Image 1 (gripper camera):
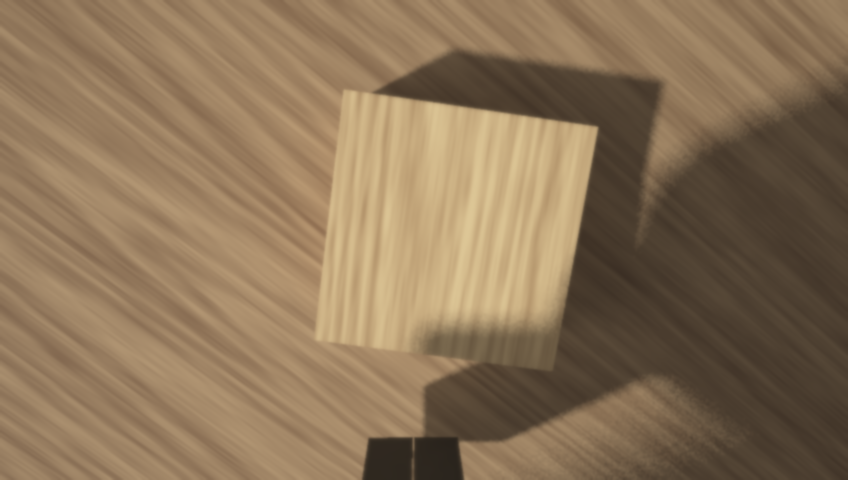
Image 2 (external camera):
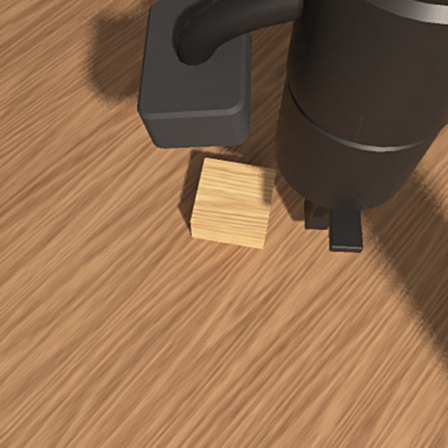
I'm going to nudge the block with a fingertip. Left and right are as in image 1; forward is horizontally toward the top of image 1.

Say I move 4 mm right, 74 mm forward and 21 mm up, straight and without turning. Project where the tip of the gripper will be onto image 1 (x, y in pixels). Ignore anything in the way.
(436, 89)

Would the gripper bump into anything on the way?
Yes
